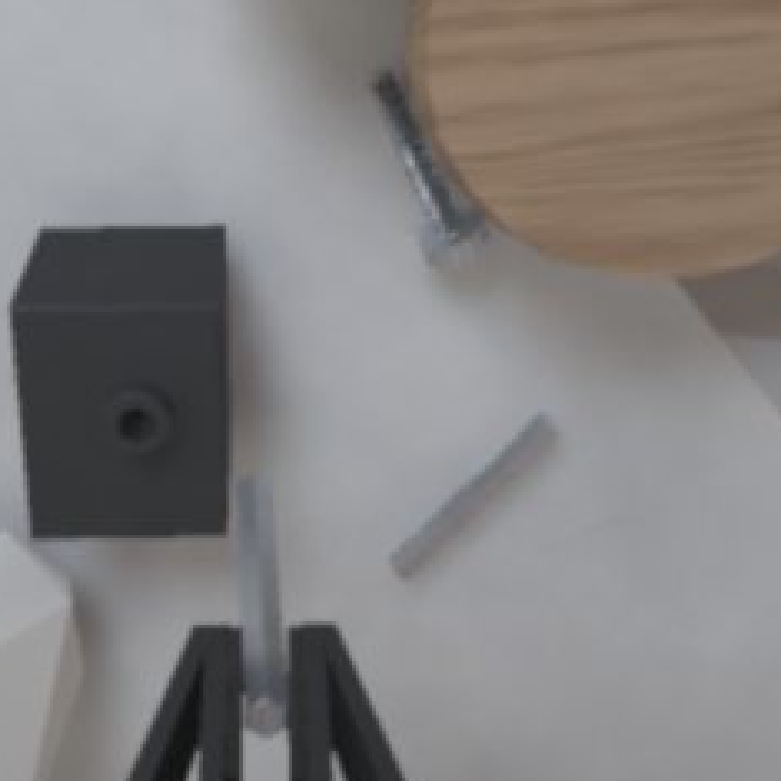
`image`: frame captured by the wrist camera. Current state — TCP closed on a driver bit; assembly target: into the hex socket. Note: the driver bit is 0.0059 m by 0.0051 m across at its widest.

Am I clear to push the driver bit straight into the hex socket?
No. Tilt the driver bit's tail end 2° to the left and 3° further from the camera, pivoting on its tip. Shift the driver bit 19 mm to the left and 1 mm nearer to the camera. Then push it straight in.
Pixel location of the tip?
(253, 488)
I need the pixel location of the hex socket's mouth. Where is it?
(136, 425)
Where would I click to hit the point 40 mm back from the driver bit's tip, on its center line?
(265, 699)
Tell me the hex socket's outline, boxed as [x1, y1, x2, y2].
[117, 408, 154, 442]
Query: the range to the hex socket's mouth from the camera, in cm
19.4 cm
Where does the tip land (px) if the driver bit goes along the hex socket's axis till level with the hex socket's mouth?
(253, 440)
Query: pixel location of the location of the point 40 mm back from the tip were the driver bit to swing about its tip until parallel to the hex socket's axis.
(251, 712)
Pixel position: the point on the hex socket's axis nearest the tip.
(128, 473)
